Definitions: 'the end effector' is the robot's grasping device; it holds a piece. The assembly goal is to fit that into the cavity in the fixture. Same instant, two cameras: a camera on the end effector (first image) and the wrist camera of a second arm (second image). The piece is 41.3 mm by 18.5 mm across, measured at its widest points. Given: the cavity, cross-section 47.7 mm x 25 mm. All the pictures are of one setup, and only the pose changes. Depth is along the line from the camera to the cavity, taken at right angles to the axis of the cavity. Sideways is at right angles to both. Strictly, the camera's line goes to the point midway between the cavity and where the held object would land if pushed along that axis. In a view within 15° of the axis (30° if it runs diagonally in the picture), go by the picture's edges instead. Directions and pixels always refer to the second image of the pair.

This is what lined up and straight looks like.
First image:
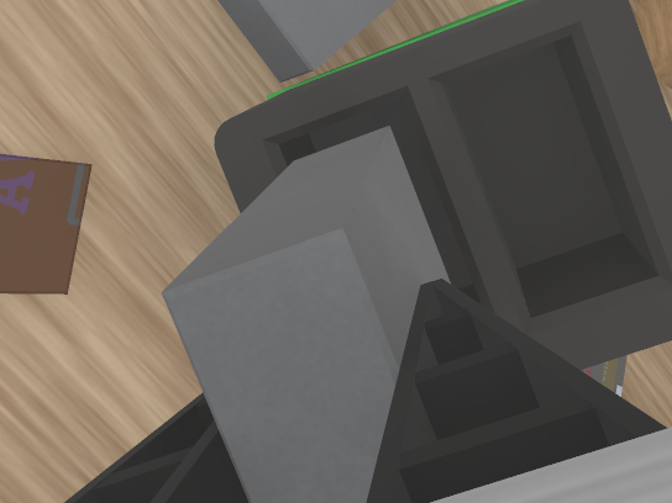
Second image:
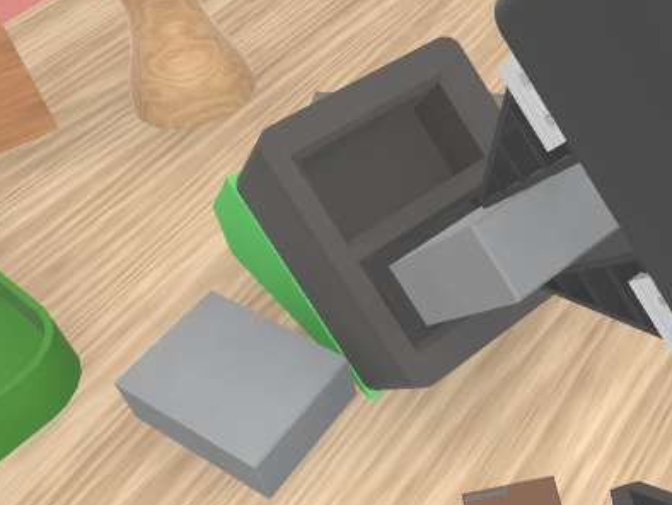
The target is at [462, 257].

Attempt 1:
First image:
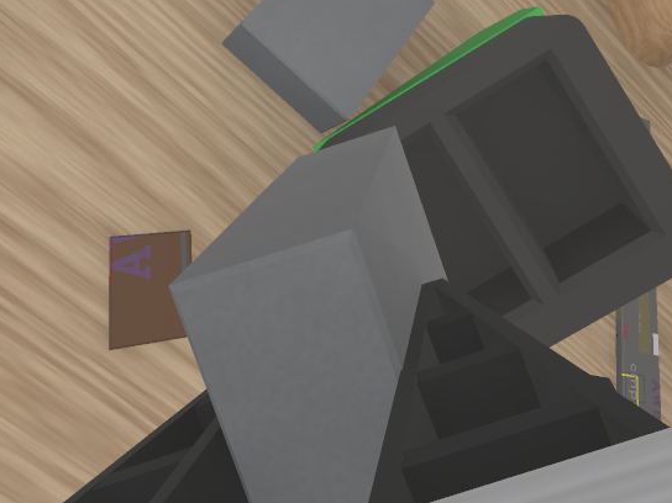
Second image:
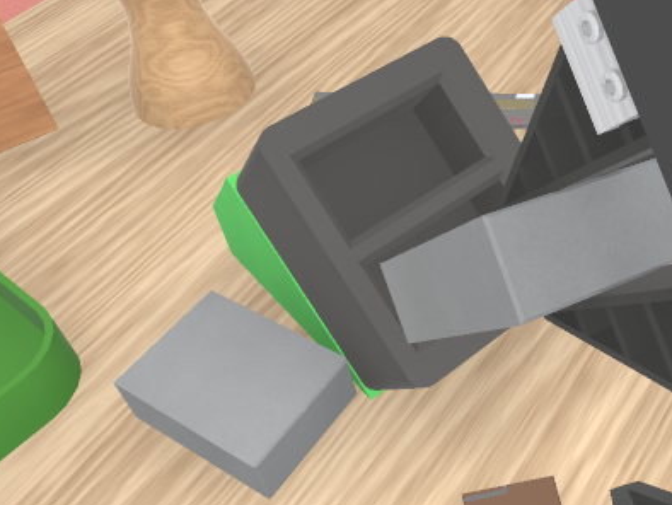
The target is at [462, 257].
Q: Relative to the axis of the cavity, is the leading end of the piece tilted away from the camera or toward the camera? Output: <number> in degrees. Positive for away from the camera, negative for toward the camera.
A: 0
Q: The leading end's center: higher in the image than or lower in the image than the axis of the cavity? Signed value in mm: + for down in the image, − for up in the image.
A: 5
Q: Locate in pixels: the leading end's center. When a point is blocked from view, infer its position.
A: [473, 274]

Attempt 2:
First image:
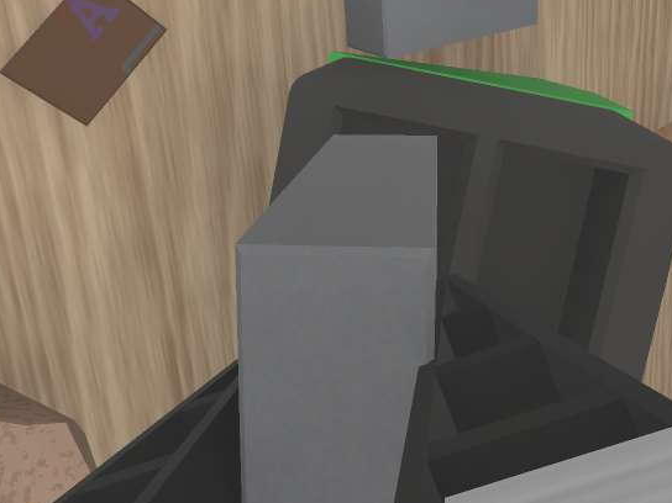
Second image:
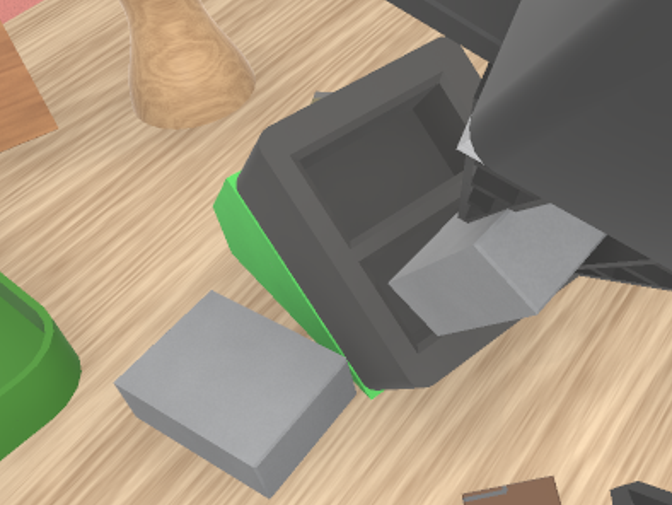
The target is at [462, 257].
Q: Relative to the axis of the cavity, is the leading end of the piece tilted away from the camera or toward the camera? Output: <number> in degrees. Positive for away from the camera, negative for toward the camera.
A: 0
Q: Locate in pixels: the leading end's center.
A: [464, 255]

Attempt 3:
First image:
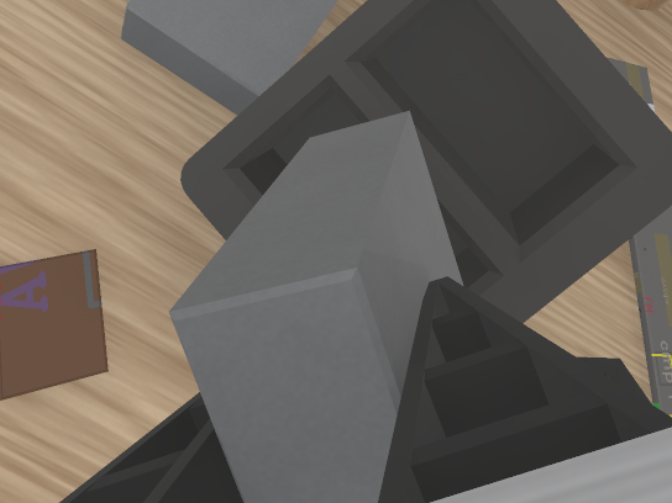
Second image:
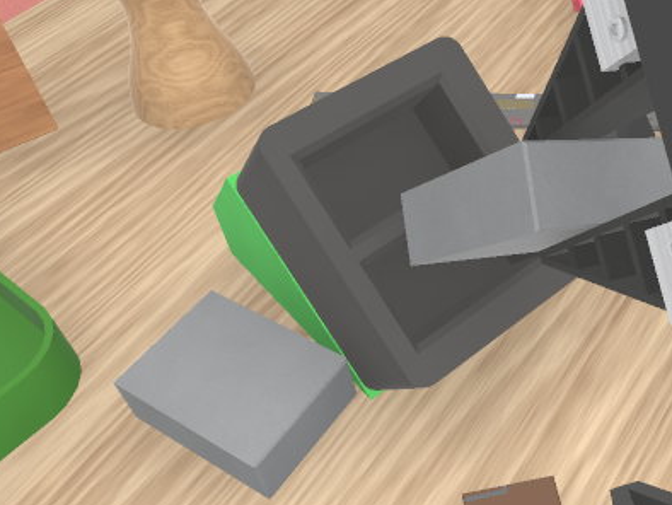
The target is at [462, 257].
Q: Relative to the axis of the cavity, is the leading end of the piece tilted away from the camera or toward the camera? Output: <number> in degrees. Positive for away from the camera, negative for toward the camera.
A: -6
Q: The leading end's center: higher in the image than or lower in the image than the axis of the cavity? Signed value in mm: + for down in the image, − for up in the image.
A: -7
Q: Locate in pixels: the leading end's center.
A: [473, 224]

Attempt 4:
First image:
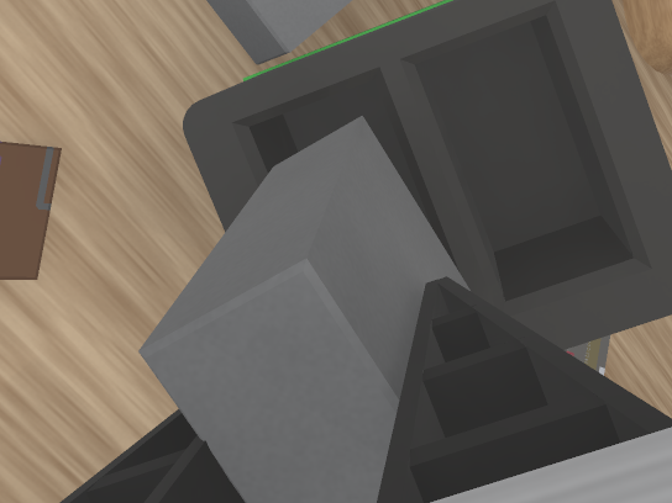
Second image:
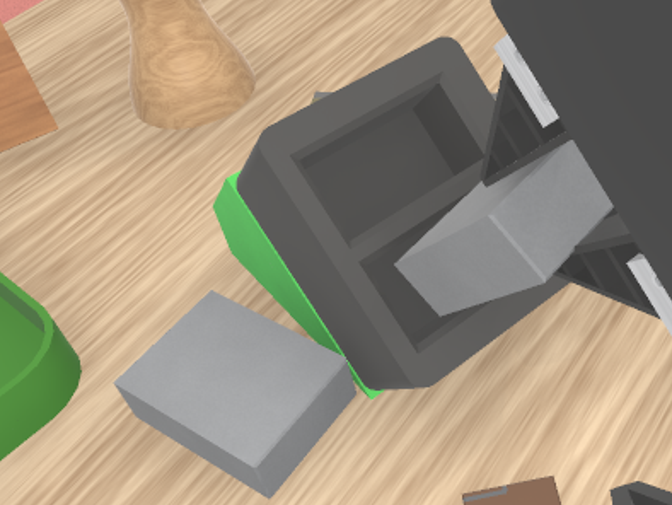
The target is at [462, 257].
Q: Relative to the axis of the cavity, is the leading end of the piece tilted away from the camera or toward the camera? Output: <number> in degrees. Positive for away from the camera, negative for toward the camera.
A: -3
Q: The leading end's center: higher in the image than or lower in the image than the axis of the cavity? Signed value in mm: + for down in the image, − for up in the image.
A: -4
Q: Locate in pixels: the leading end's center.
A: [465, 242]

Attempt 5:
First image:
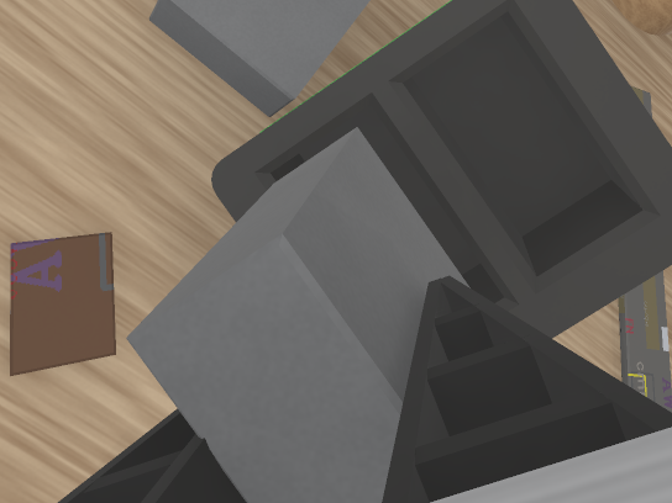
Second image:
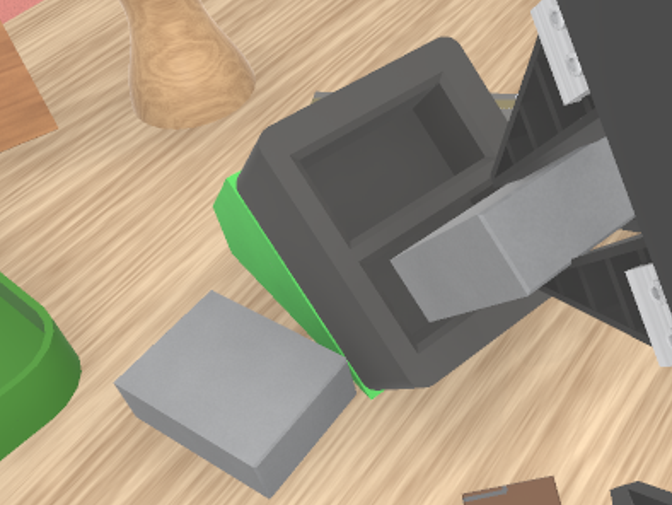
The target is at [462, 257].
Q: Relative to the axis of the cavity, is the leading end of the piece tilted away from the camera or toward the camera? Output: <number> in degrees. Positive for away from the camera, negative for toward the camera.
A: 0
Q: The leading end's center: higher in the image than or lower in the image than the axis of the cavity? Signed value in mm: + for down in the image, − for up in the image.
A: -1
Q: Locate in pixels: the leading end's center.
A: [470, 250]
